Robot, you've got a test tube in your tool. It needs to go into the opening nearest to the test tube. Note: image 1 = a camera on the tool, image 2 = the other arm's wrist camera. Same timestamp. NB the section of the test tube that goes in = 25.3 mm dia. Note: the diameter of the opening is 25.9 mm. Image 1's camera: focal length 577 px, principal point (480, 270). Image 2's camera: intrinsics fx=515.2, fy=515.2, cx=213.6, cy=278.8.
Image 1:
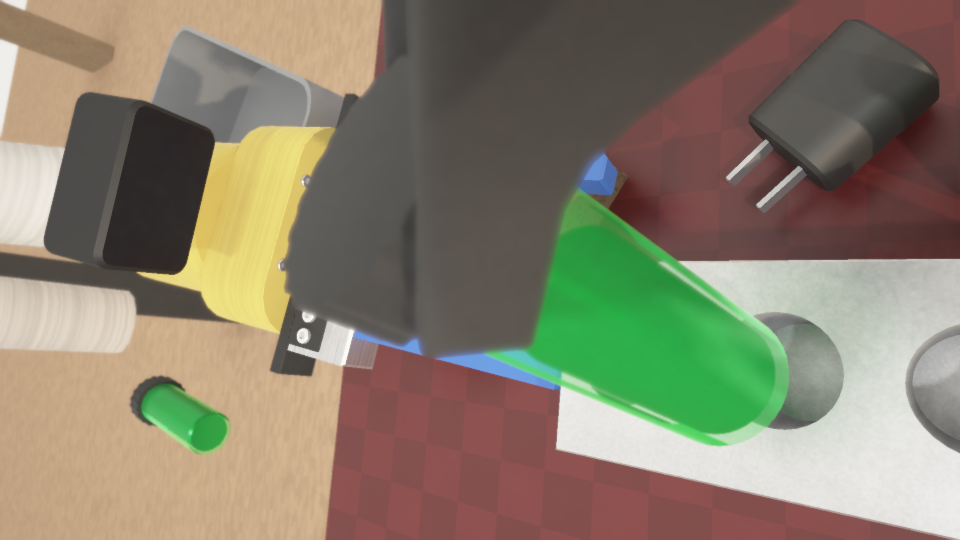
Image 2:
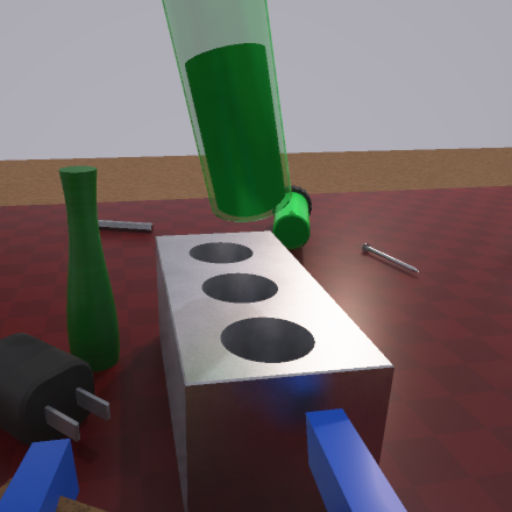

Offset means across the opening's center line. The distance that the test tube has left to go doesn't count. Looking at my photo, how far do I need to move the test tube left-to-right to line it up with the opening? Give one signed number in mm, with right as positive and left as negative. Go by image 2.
-3.0 mm
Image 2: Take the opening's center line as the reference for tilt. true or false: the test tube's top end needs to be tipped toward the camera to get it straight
false
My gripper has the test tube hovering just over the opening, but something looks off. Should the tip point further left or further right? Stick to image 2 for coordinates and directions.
Further left.
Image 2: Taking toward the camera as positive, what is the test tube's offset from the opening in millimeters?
2.6 mm
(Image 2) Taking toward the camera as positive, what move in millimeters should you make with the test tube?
-2.6 mm
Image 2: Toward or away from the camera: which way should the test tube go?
Away from the camera
